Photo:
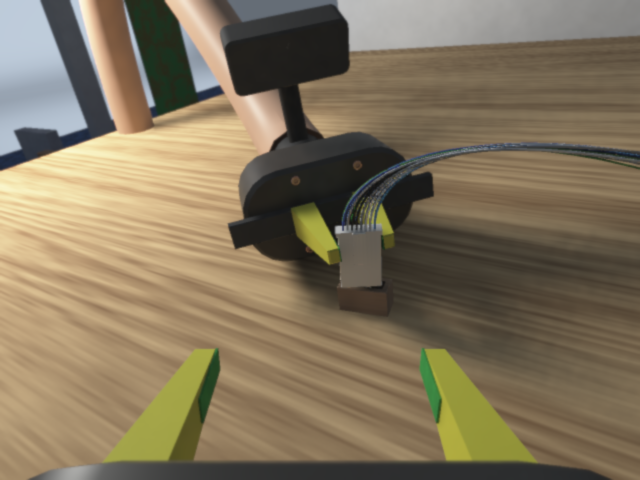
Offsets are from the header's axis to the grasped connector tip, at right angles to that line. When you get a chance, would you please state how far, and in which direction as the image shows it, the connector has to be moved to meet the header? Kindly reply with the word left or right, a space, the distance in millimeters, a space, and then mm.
right 1.7 mm

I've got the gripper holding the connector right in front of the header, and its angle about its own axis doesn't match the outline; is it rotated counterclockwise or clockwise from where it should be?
It's rotated 20° counterclockwise from where it should be.

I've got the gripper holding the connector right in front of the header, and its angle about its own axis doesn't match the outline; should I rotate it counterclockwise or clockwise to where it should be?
Rotate it 20° clockwise.

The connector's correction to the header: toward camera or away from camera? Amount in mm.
Away from camera, 4.7 mm.

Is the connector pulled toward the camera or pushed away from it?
pulled

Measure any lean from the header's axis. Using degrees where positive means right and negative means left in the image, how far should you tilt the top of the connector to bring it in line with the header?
-2°

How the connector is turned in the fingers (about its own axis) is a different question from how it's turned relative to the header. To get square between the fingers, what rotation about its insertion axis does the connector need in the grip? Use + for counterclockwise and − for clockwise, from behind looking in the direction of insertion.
15°
